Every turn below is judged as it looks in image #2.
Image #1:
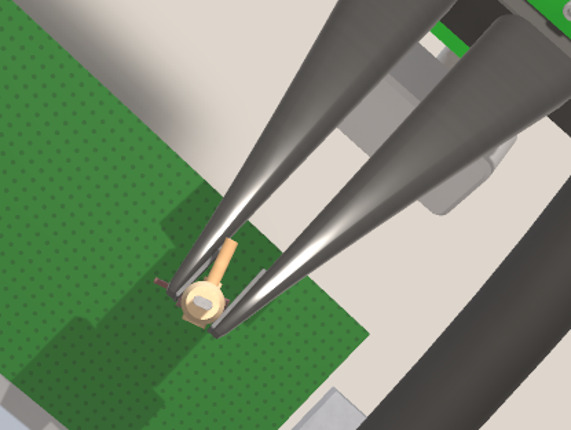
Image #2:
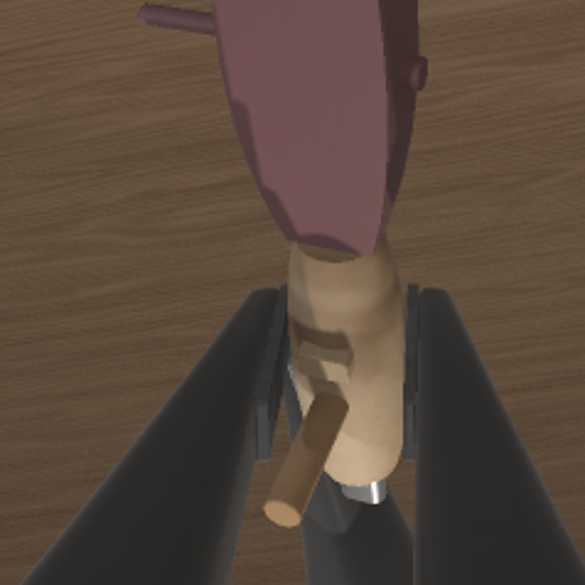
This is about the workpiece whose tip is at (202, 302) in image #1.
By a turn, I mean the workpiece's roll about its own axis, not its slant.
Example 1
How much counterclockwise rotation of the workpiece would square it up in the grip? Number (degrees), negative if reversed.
17

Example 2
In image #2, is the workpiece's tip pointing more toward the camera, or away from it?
away

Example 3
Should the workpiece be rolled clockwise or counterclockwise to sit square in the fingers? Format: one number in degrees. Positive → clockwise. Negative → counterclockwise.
-17
